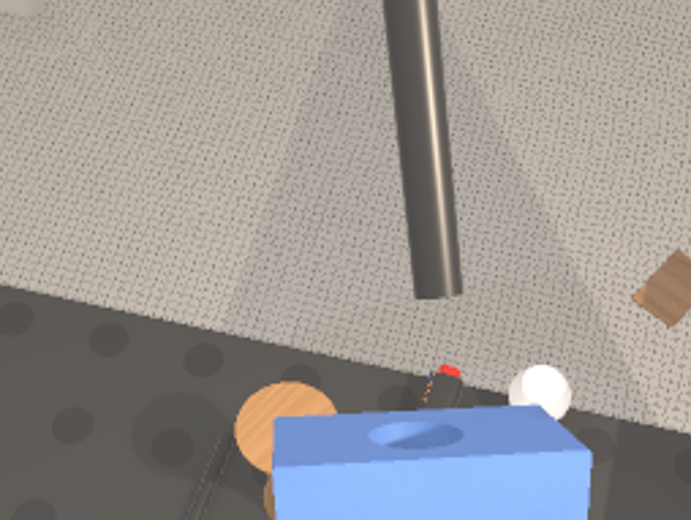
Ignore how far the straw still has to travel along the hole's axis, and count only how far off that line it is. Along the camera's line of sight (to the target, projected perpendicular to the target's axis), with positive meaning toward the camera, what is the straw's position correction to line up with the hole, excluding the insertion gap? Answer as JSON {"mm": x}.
{"mm": -4.0}
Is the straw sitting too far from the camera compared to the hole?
No
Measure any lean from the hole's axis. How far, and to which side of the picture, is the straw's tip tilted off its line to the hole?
6° to the right
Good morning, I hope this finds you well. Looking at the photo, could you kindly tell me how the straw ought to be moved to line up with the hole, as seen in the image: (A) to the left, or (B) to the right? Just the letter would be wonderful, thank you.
A
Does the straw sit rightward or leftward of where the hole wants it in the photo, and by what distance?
Rightward, 3.7 mm
